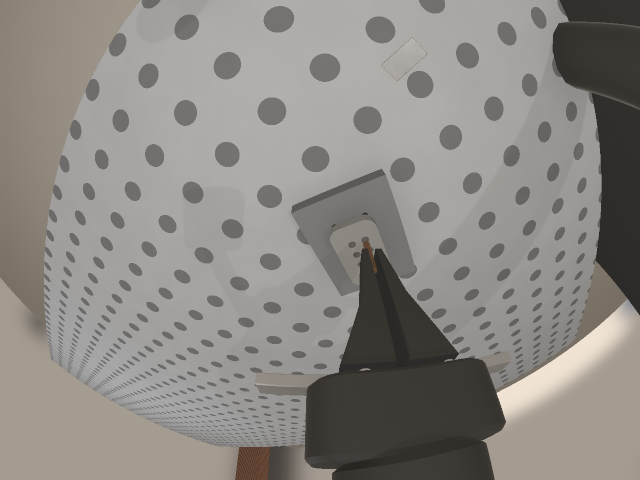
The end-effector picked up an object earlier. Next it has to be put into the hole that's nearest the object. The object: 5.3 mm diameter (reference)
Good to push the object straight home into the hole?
Yes. It's lined up and straight, so slide it straight in.

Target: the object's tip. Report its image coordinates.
(365, 242)

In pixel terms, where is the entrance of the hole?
(365, 239)

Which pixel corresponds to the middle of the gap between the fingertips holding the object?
(370, 255)

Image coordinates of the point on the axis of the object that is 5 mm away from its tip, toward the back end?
(366, 246)

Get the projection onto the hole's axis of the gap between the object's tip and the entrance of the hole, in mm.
3.0
